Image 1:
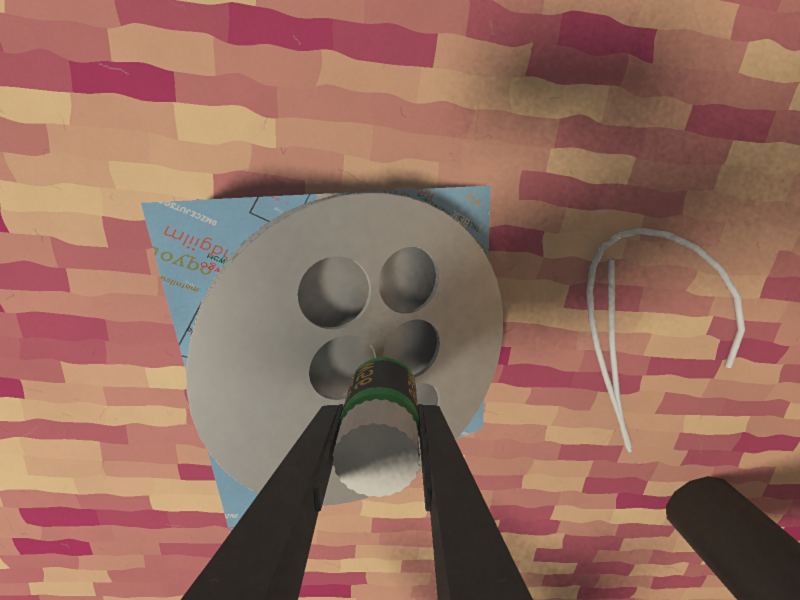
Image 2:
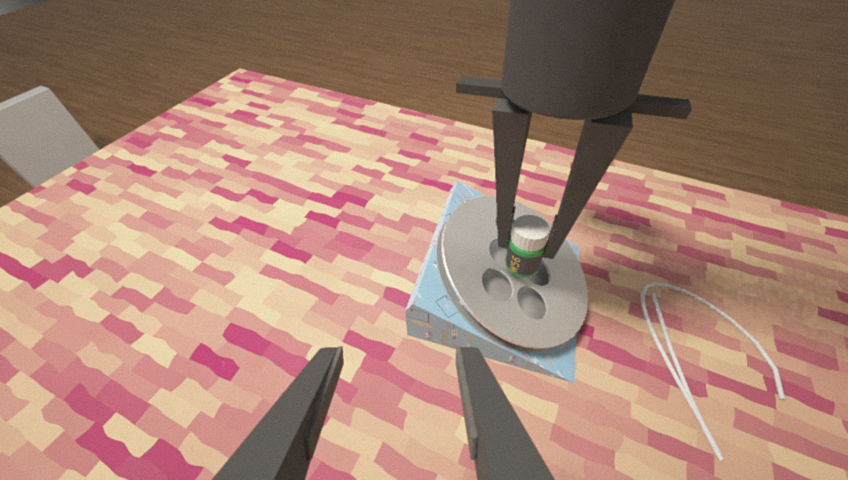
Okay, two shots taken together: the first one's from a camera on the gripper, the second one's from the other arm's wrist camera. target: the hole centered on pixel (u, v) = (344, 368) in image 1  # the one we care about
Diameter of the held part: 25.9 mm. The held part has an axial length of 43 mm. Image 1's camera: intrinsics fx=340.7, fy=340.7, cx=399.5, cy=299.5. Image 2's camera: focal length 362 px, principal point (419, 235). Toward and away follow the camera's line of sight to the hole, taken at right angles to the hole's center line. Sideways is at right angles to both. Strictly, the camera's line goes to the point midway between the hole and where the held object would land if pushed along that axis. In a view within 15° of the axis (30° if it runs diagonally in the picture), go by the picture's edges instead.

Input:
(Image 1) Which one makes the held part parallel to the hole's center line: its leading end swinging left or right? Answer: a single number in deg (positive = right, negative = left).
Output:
-22

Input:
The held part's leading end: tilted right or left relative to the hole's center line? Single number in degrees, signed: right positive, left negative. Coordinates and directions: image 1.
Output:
+22

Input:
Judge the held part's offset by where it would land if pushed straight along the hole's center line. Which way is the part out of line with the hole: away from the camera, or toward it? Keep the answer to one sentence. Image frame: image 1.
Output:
It is out of line away from the camera.

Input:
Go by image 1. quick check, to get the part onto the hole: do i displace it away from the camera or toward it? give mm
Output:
toward the camera, 13.8 mm

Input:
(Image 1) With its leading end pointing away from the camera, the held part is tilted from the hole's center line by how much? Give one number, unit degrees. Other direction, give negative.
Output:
+15
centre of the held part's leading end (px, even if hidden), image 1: (383, 384)
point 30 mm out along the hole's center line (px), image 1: (372, 408)
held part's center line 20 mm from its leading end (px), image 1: (380, 414)
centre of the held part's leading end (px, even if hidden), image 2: (521, 265)
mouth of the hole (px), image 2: (504, 253)
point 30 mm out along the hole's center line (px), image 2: (526, 234)
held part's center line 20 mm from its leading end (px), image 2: (526, 248)
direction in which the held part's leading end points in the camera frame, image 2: [0.05, 0.69, 0.72]
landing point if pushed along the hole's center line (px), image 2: (517, 269)
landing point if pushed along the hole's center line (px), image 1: (377, 377)

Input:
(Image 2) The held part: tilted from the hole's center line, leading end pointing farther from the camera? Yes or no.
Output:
yes

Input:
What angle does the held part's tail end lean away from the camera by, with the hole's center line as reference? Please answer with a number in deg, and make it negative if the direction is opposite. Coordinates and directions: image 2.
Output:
-11
